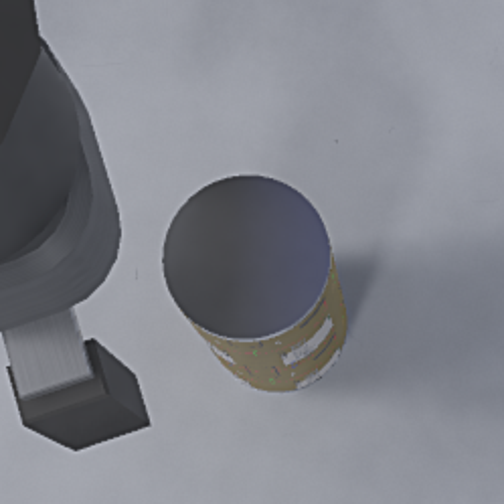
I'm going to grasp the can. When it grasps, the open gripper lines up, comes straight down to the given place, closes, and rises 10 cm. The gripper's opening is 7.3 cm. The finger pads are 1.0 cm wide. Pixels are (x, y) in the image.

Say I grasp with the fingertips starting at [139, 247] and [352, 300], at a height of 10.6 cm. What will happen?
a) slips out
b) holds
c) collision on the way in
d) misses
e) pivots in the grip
b
